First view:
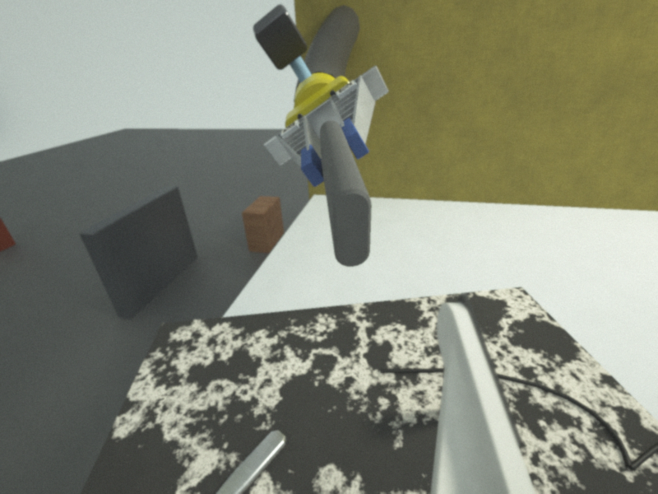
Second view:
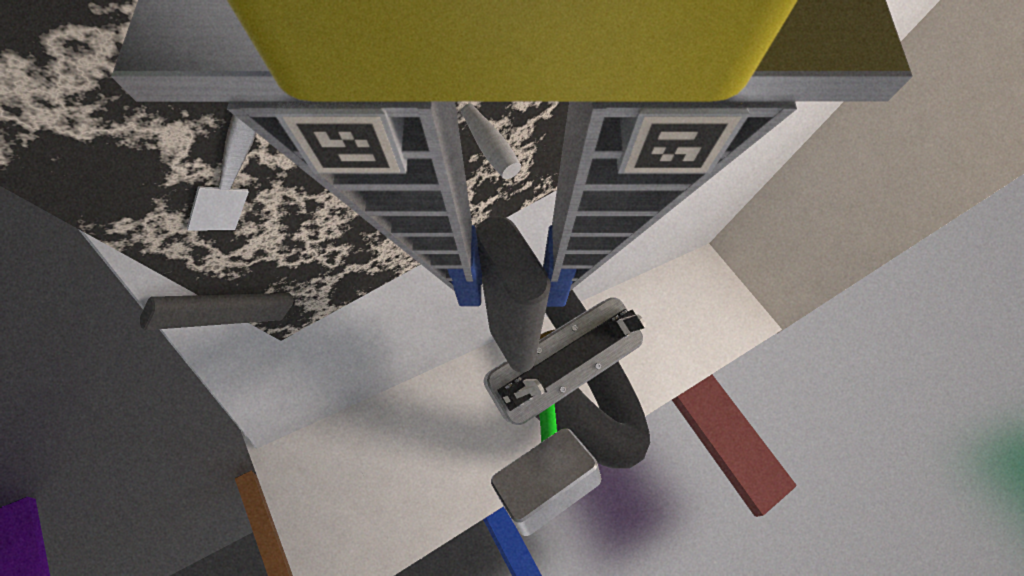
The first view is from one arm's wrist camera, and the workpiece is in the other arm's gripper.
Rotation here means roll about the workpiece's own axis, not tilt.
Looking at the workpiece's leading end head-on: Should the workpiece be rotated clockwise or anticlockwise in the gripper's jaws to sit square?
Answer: Anticlockwise
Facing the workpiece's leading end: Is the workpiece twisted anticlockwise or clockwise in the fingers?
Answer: Clockwise
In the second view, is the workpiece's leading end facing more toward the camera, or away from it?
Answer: Away
